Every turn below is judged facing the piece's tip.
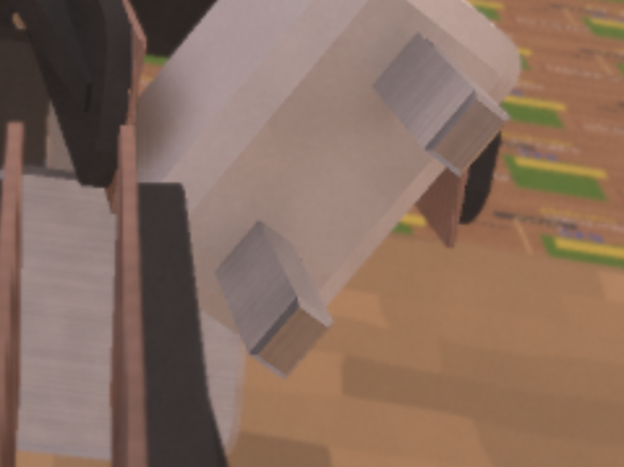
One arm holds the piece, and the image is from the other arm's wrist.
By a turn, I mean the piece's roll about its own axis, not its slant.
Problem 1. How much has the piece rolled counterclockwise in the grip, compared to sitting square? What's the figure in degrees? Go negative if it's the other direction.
-30

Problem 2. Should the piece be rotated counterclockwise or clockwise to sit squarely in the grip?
Counterclockwise
